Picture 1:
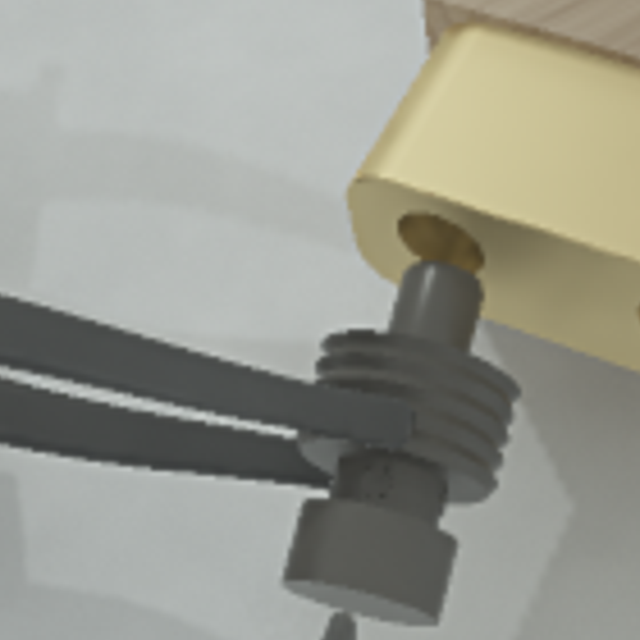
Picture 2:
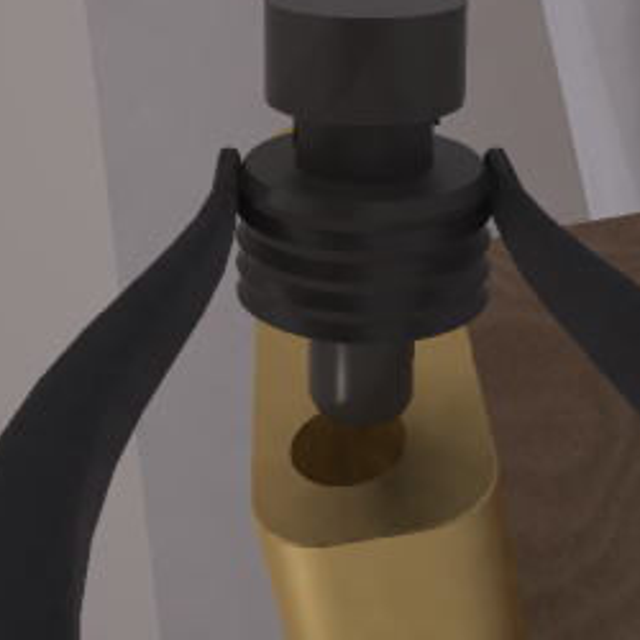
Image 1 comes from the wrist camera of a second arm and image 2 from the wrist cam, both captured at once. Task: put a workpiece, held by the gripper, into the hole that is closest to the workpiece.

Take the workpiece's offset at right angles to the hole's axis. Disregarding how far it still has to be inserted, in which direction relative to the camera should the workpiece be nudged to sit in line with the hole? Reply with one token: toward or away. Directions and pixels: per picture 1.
toward
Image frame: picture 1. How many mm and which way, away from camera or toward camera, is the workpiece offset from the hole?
1.7 mm away from the camera.
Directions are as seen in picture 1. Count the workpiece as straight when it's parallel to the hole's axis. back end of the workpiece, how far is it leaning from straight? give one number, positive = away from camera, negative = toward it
+7°
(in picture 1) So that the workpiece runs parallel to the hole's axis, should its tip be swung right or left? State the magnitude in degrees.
right, 13 degrees
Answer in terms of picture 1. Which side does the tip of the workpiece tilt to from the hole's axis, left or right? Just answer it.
left
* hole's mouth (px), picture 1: (440, 244)
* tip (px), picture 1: (445, 277)
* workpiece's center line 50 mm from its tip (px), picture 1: (375, 544)
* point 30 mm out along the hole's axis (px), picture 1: (366, 378)
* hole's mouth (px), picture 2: (348, 443)
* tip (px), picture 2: (360, 402)
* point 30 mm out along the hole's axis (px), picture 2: (309, 271)
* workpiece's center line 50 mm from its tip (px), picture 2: (364, 72)
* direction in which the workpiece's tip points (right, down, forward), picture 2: [0.00, 0.98, 0.22]
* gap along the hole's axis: 4.5 mm
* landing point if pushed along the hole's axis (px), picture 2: (366, 426)
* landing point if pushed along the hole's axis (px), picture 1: (456, 257)
